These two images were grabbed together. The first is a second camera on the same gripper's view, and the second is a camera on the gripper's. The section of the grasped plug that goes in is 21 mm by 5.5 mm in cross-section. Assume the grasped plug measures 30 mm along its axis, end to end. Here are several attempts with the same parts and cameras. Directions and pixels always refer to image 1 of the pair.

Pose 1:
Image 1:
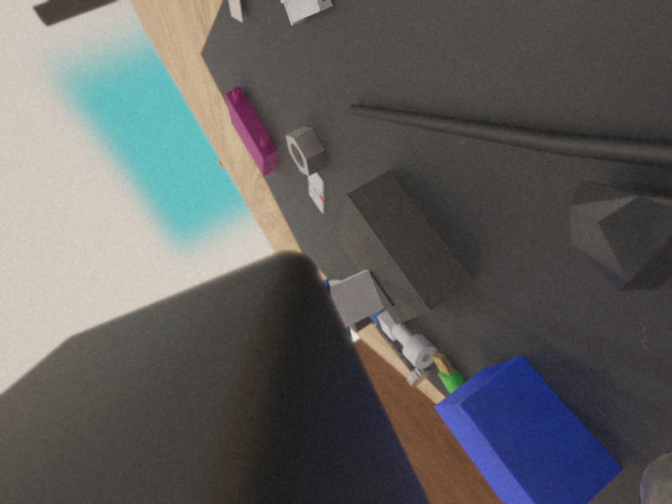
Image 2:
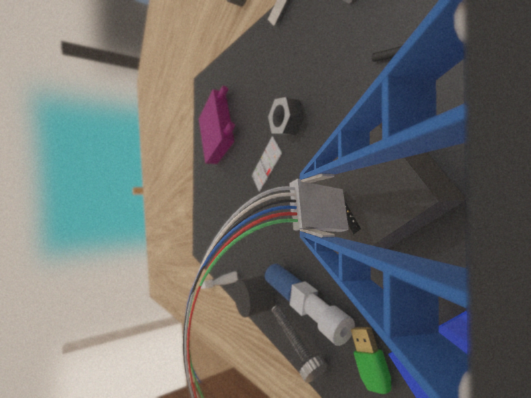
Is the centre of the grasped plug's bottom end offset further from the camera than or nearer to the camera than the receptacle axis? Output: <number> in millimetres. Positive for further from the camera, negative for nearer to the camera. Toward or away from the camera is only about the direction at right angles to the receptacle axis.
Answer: -0.7
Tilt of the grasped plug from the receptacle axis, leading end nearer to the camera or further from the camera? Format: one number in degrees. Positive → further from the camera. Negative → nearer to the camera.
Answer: +4
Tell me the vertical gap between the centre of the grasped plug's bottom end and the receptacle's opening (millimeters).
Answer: 3.5

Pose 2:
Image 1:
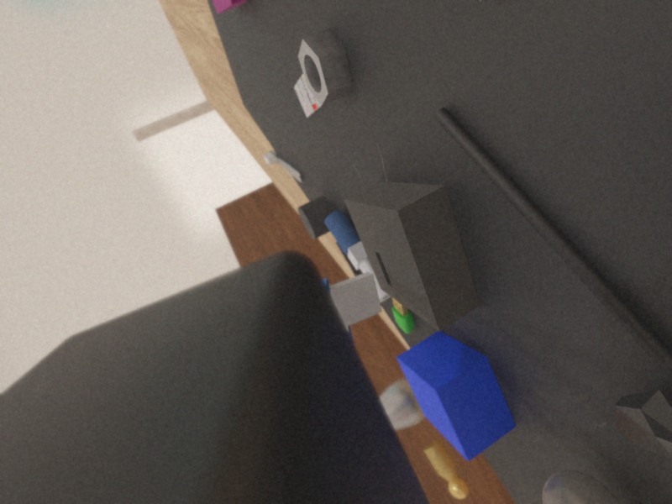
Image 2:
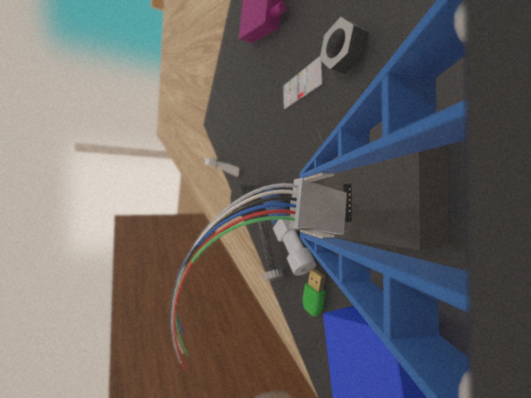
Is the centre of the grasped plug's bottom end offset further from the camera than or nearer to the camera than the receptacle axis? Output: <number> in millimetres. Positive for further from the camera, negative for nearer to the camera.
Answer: -2.4
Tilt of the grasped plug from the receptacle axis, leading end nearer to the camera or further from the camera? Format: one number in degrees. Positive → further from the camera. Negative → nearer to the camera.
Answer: +7
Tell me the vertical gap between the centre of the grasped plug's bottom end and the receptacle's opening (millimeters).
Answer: 10.6

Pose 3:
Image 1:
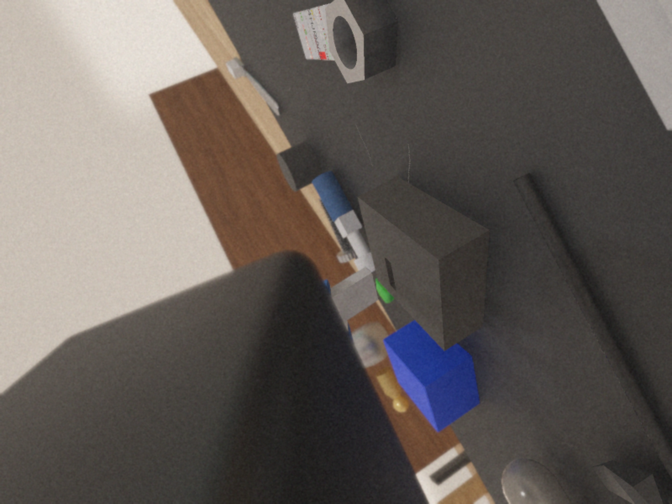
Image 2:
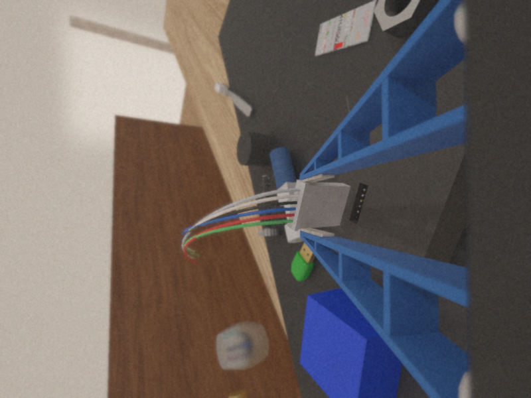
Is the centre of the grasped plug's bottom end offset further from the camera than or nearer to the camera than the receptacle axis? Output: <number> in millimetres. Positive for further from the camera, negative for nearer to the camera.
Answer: +2.0
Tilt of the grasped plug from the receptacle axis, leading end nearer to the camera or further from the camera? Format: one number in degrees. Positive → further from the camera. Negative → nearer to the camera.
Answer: +2
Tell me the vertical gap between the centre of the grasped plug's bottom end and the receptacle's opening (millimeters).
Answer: 10.0

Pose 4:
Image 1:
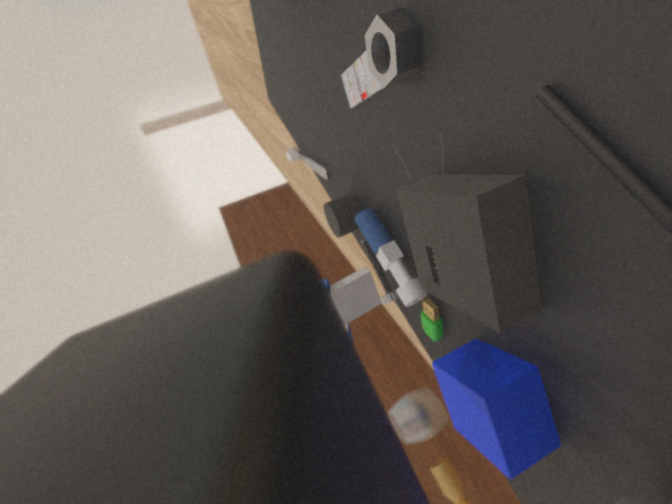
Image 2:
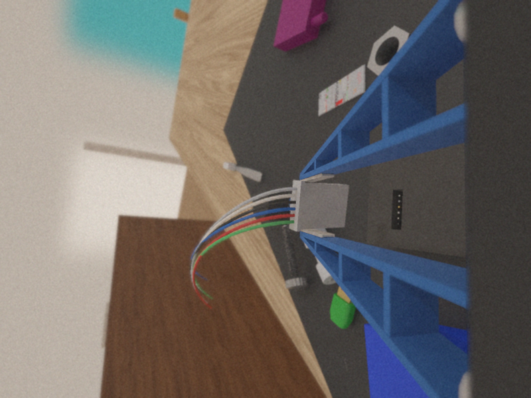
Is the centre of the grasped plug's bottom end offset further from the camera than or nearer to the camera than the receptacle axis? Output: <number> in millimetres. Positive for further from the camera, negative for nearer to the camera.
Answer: +8.5
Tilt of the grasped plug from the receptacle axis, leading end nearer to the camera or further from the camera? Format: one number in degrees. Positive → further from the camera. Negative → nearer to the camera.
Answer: -3
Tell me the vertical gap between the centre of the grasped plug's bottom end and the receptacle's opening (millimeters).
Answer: 29.5

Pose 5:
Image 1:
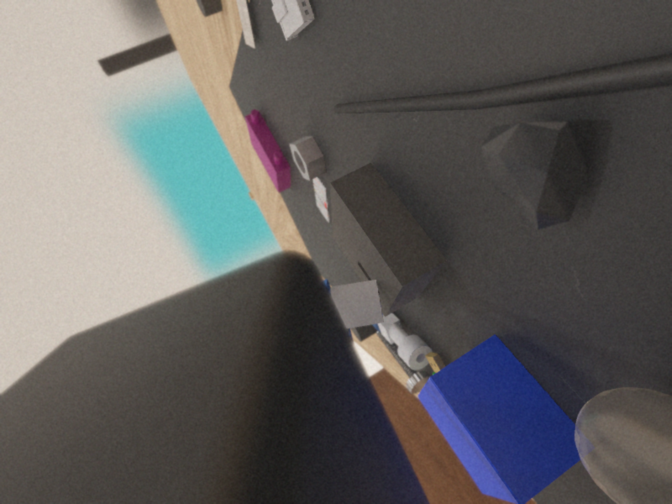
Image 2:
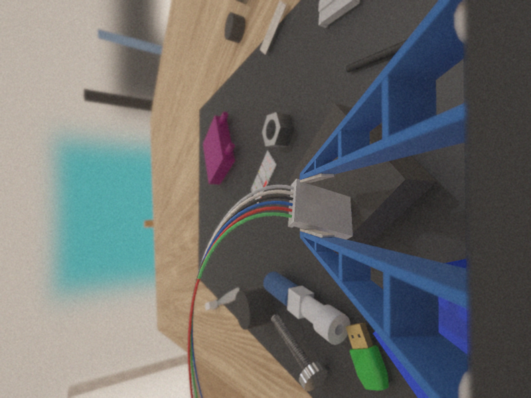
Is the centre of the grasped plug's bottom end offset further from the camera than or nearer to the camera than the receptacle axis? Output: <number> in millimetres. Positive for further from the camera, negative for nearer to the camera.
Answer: -11.0
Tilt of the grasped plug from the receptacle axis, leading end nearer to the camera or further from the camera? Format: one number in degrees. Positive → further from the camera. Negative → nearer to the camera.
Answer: -5
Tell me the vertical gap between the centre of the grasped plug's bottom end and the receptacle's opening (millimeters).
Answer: 3.9

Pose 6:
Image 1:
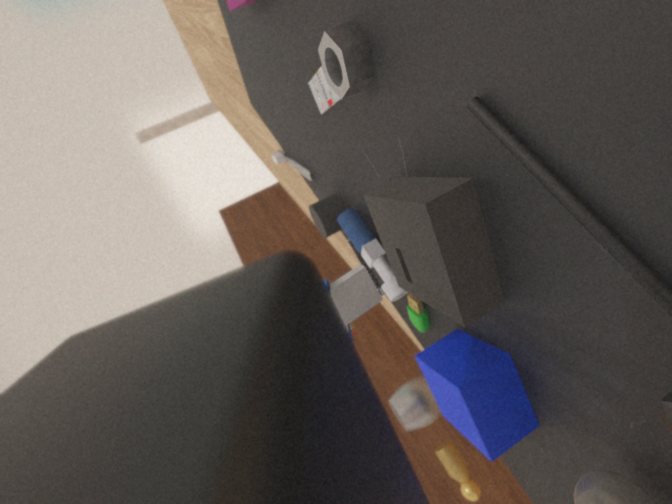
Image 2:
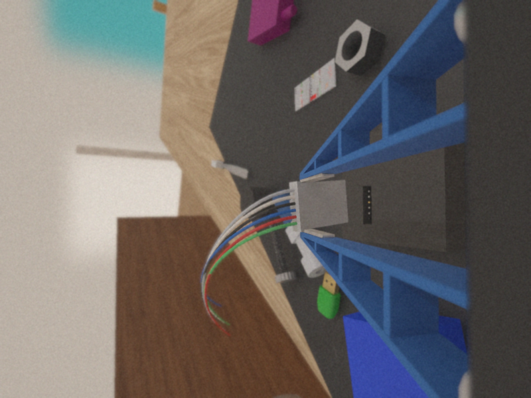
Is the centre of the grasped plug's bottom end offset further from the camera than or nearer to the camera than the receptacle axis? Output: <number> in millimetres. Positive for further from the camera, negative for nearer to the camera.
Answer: -2.2
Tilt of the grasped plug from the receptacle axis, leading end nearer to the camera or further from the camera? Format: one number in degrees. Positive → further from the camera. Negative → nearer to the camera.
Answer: -3
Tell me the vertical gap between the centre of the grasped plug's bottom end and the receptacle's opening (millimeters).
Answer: 19.6
